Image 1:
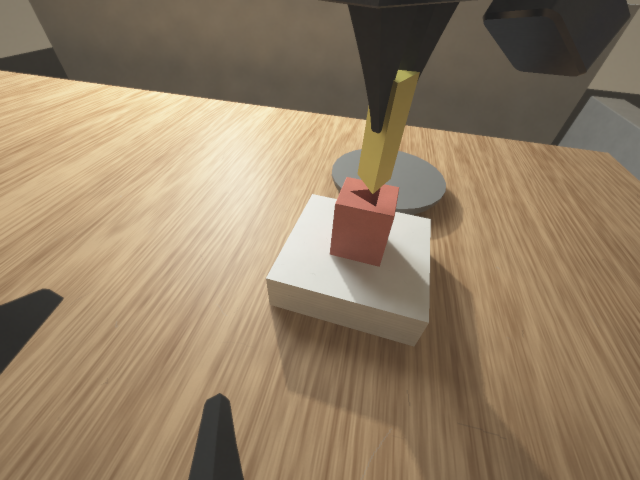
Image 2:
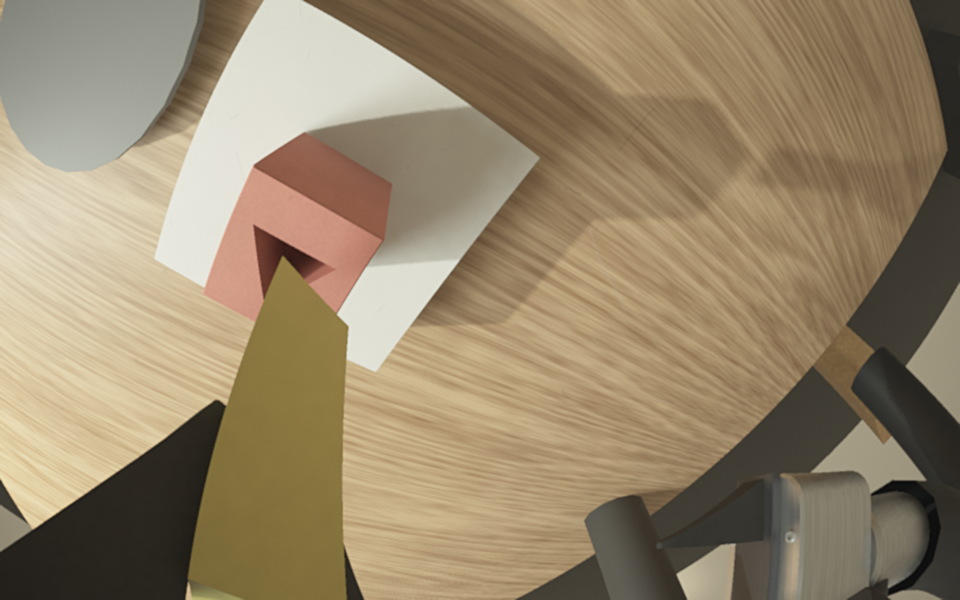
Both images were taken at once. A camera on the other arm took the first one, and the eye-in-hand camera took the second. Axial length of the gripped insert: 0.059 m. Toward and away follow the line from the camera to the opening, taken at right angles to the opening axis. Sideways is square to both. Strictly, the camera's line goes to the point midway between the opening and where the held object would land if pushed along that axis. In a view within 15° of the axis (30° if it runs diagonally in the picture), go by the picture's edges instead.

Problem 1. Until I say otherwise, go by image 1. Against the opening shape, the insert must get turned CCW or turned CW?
CCW
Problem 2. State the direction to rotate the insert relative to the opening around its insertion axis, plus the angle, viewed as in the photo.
counterclockwise, 23°
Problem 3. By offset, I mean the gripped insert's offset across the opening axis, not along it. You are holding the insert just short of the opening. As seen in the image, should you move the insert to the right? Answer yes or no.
No
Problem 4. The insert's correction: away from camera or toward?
Away from the camera.
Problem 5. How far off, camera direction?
6.3 mm too close to the camera.
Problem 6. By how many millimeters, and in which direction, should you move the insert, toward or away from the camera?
6.3 mm away from the camera
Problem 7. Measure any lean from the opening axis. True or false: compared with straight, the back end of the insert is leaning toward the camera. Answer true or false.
true
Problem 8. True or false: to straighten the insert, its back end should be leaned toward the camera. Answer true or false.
false
